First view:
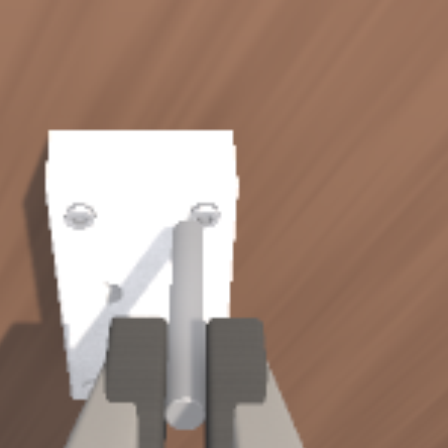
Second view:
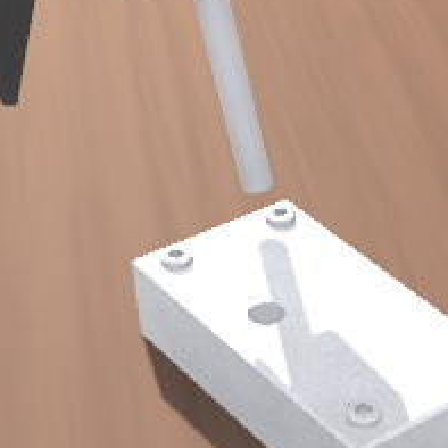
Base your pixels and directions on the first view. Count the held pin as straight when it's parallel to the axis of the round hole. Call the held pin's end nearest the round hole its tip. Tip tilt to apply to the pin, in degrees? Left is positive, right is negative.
+3°
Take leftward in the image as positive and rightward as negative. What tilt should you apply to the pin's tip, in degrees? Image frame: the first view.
3°
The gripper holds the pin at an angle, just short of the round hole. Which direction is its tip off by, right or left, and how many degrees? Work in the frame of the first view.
Right, 3 degrees
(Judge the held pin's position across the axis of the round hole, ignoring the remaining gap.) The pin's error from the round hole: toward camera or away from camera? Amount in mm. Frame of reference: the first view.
Toward camera, 22.8 mm.
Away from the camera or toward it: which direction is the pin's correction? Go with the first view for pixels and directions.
Away from the camera.
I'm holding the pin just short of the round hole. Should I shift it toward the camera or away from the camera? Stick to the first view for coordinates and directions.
I should shift it away from the camera.
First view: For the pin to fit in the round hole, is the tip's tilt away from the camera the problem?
Yes
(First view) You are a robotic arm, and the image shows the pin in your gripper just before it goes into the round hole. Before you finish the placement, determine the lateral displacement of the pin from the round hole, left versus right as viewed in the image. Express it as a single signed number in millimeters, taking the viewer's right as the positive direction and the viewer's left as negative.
+14.6 mm
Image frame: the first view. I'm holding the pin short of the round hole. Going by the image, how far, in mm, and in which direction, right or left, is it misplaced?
14.6 mm, right
